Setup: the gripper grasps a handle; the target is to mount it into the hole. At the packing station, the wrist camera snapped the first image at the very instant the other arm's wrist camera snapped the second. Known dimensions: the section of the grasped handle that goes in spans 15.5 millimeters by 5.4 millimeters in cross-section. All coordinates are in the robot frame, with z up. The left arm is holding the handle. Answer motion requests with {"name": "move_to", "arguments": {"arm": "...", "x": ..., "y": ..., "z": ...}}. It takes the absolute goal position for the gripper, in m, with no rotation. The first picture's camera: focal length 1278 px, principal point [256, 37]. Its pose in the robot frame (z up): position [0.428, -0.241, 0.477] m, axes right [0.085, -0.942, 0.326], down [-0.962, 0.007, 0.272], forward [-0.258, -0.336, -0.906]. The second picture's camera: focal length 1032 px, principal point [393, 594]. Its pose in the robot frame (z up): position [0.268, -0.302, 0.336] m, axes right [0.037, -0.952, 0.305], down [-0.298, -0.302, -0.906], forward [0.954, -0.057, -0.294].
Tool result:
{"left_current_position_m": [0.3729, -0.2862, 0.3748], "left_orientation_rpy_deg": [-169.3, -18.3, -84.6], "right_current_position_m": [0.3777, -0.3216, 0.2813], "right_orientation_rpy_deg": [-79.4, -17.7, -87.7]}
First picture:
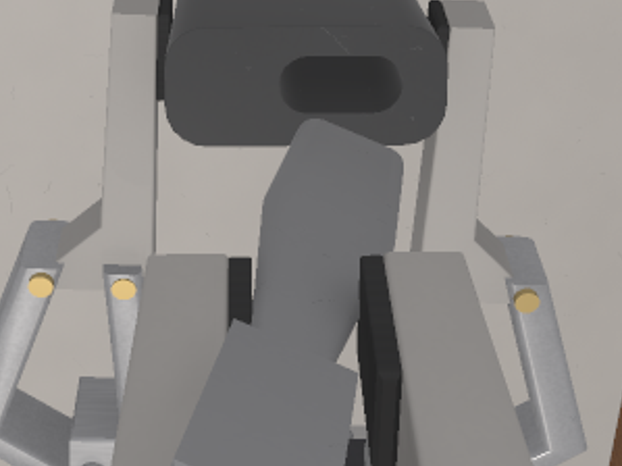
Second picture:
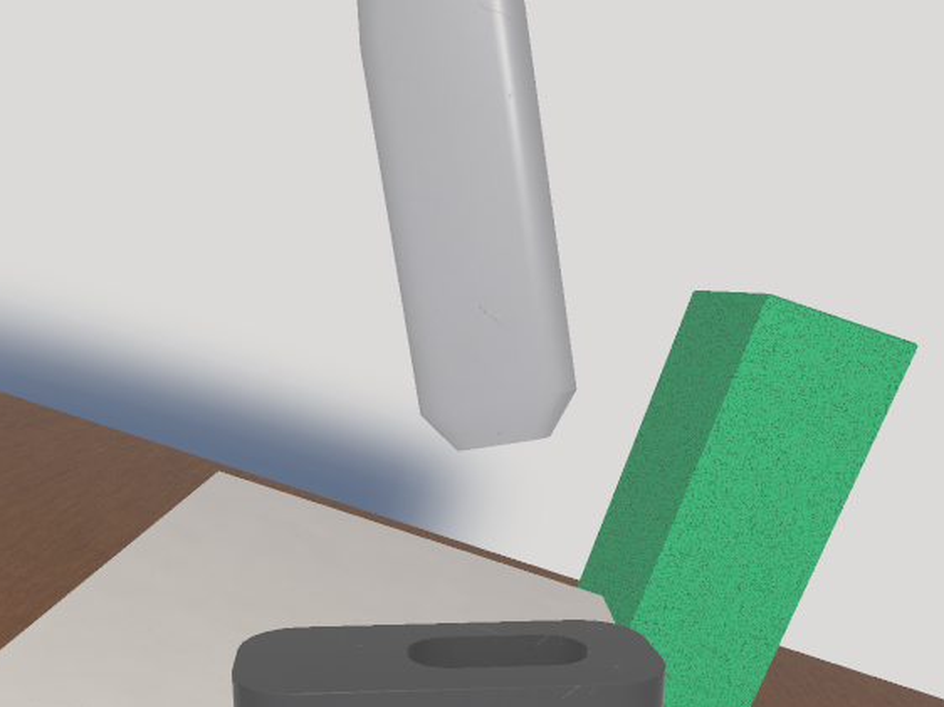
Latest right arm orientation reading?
[-79.4, -17.7, -87.7]

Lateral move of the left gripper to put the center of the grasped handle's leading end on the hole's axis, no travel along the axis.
{"name": "move_to", "arguments": {"arm": "left", "x": 0.3748, "y": -0.2862, "z": 0.3748}}

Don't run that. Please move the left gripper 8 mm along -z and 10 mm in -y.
{"name": "move_to", "arguments": {"arm": "left", "x": 0.3729, "y": -0.2962, "z": 0.3668}}
